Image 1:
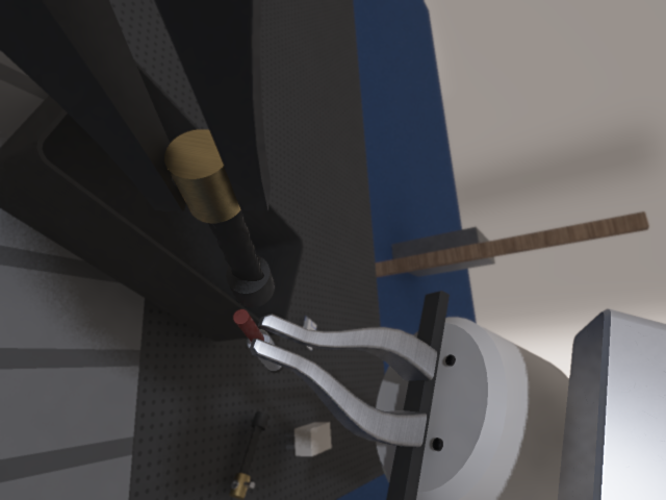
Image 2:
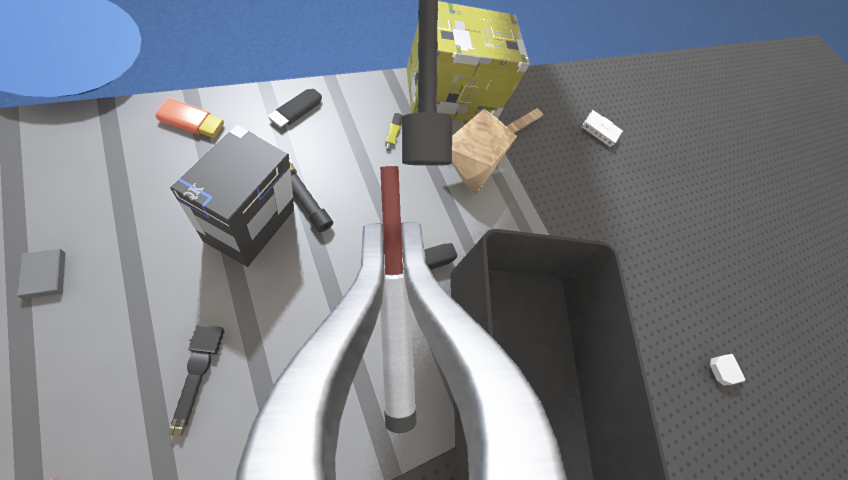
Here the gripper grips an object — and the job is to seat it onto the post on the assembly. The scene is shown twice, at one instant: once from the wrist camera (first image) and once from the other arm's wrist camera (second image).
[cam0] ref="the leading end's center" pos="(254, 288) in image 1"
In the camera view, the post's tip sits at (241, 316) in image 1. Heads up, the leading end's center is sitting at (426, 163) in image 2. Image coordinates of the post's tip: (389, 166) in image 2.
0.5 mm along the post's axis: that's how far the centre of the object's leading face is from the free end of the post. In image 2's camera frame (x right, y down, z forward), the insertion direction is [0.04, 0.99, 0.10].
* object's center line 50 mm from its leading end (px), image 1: (220, 208)
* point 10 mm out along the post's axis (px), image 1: (234, 307)
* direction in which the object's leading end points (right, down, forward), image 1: [-0.01, 0.50, 0.86]
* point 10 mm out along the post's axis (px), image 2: (387, 130)
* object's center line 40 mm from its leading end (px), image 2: (428, 12)
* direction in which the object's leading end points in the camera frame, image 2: [-0.01, 0.99, 0.11]
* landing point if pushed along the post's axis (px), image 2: (426, 165)
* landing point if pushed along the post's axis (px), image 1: (254, 289)

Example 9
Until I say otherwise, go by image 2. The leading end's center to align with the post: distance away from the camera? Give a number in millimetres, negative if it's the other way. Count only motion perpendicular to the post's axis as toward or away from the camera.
0

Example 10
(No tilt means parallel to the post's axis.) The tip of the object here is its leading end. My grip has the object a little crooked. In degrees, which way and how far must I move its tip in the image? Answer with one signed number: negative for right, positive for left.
-2.5°

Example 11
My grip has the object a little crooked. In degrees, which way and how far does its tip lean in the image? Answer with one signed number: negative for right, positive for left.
2.5°

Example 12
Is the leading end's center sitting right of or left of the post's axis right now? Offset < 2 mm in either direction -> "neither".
right

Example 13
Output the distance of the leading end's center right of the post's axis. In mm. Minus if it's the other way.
10

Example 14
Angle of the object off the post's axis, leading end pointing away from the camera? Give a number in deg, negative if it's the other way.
0.8

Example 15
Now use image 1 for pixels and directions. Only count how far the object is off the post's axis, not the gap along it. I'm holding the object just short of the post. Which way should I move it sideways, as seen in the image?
Left.

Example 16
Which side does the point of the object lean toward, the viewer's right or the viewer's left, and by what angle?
The viewer's left, 1.5°

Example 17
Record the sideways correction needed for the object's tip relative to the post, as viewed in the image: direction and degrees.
Right, 1.5°
